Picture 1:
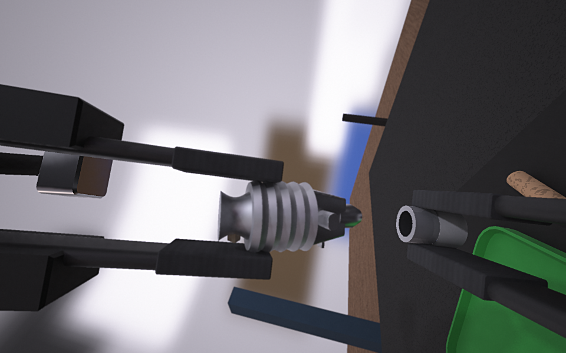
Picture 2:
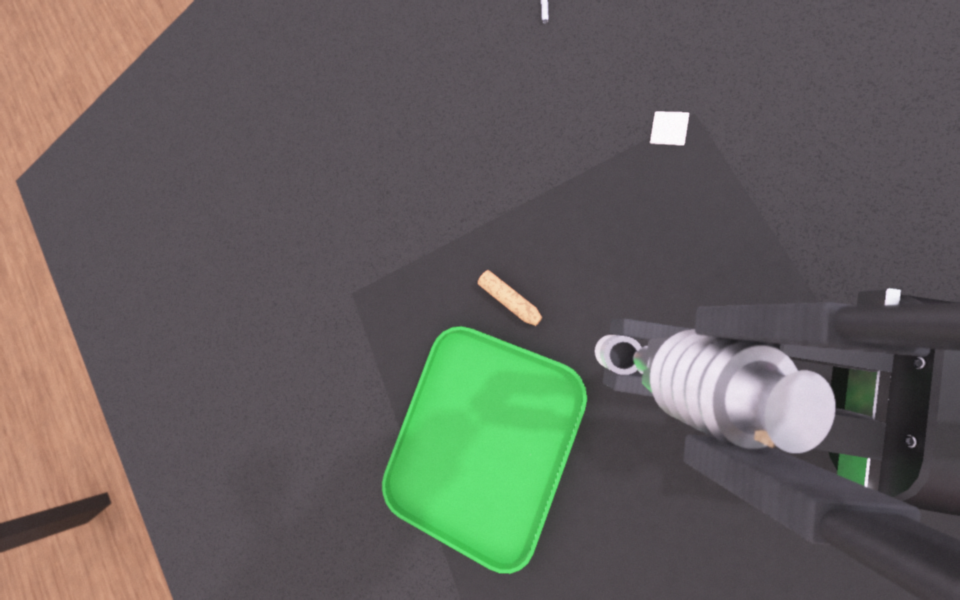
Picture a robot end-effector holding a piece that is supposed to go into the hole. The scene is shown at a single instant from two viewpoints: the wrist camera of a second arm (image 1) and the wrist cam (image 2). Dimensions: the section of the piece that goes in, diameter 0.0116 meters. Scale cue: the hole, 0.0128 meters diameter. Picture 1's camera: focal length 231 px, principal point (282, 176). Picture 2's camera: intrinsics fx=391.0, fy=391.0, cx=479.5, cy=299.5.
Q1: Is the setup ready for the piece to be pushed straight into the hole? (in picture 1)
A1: Not yet. Swing the piece's rear end 5° up in the image and 17° away from the camera, pivoting on its tip. Shift the piece 1.0 mm down in the image and 1.1 mm away from the camera. Then push it straight in.
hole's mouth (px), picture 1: (405, 223)
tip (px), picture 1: (357, 216)
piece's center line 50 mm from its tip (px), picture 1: (257, 215)
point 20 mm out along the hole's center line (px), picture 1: (364, 218)
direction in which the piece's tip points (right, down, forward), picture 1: [0.95, 0.06, 0.30]
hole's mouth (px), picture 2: (623, 355)
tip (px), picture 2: (641, 357)
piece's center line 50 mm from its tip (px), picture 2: (745, 393)
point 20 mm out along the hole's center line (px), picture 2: (635, 359)
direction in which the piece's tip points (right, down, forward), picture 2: [-0.18, -0.05, 0.98]
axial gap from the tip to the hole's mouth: 23.9 mm
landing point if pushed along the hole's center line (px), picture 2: (626, 353)
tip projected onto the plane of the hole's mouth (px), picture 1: (406, 221)
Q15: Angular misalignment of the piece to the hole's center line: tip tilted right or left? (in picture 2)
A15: left
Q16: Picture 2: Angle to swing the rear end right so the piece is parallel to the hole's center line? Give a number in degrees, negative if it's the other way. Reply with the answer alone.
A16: -17
